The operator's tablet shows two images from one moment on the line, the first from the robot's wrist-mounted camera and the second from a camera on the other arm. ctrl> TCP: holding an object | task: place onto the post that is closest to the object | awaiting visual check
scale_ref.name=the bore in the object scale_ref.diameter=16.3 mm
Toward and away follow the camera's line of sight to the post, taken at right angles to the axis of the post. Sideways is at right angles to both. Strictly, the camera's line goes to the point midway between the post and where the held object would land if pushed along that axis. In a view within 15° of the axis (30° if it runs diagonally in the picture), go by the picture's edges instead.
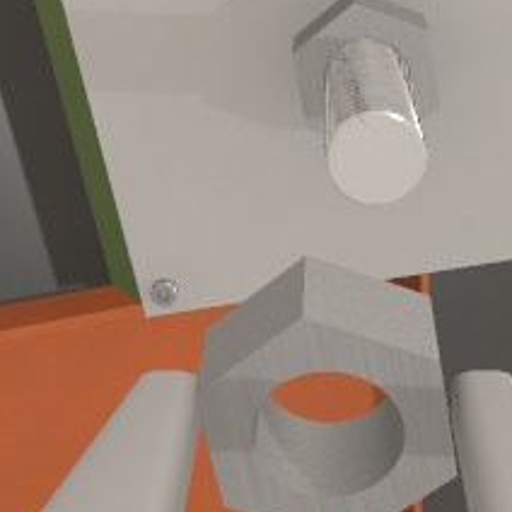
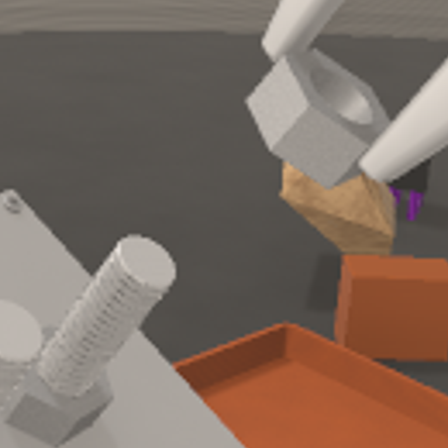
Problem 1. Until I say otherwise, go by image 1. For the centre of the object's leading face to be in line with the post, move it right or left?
Right
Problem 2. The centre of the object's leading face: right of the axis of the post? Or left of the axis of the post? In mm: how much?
Left, 7.8 mm
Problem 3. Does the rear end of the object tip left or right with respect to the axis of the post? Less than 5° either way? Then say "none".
none
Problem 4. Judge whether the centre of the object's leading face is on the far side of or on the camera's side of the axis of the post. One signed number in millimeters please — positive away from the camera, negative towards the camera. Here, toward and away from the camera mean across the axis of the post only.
8.0
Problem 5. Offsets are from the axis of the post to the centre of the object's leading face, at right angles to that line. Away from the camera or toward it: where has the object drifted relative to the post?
Away from it
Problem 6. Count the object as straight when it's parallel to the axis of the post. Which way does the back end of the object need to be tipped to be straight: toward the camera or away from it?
The back end needs to be tipped toward the camera.
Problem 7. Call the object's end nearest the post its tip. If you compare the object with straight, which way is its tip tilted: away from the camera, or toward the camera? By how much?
Toward the camera, 3.2 degrees
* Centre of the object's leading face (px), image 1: (328, 365)
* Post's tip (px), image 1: (376, 160)
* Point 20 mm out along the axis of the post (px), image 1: (382, 210)
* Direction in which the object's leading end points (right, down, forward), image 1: [0.01, -0.44, 0.90]
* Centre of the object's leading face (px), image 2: (302, 139)
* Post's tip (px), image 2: (147, 260)
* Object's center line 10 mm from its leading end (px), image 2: (331, 107)
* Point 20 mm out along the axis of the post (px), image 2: (191, 202)
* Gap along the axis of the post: 47.0 mm
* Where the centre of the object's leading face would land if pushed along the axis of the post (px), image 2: (189, 277)
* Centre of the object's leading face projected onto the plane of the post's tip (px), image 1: (328, 211)
